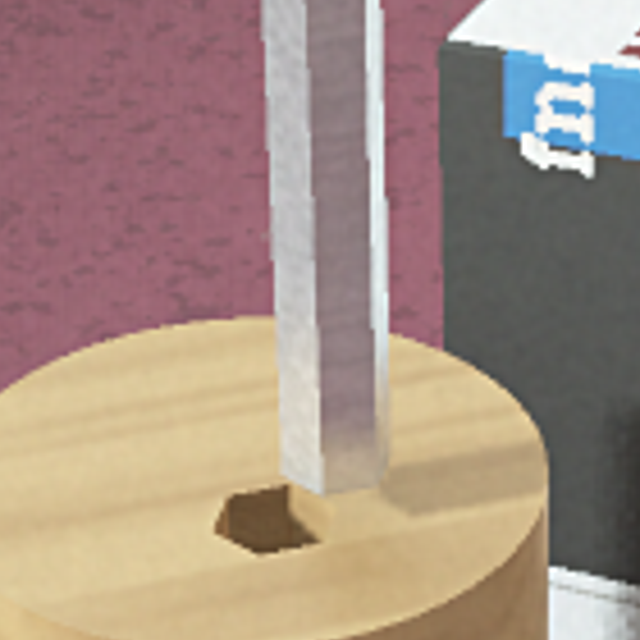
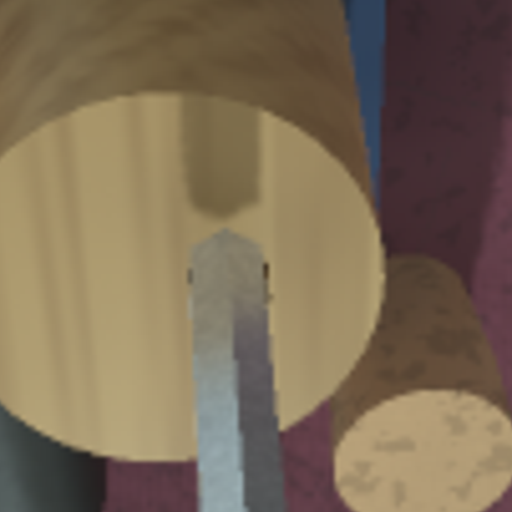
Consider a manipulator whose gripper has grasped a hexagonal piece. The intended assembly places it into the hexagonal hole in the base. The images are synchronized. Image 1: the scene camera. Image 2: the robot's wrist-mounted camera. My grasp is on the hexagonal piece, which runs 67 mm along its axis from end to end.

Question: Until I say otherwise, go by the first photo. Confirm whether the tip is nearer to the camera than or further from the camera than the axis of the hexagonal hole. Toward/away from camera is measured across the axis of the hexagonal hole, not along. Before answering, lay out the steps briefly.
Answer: The first photo: tip at (336, 465), hexagonal hole at (274, 519)
The second photo: tip at (225, 264), hexagonal hole at (229, 286)
Let g be the gap along the axis, d the offset away from the first photo's camera, and s the offset to the right in the first photo
s ≈ 4.1 mm
In the first photo it looks 3.2 mm out along the axis: 0.83 g + 0.55 d - 0.01 s = 3.2
In the second photo it looks -0.2 mm across the axis (right is positive): -0.96 d + 0.29 s = -0.2
Solving: g = 2.9 mm, d = 1.4 mm
=> Further
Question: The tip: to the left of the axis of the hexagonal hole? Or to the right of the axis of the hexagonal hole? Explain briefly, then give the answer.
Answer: Tip at (336, 465), hexagonal hole at (274, 519)
Gap along the axis ≈ 2.9 mm
Pushed straight in, it lands at (338, 504)
Its miss has a component of 64.4 px to the right
Scale that way ≈ 15.56 px/mm
Offset = 64.4 / 15.56 = 4.1 mm
=> Right
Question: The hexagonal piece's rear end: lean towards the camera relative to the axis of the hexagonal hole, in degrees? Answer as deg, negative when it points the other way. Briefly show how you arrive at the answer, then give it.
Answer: If it were straight, the hexagonal piece would be seen about 57° from end-on
It's seen about 57° from end-on
Its rear end leans 57 - 57 = 0°
=> 0
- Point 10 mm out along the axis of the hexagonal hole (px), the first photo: (267, 386)
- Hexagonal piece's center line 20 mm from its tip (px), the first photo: (327, 192)
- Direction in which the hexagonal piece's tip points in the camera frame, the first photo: [0.06, 0.87, 0.48]
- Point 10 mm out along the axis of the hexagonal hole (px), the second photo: (233, 354)
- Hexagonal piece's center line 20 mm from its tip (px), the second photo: (235, 408)
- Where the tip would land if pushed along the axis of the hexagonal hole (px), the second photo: (224, 244)
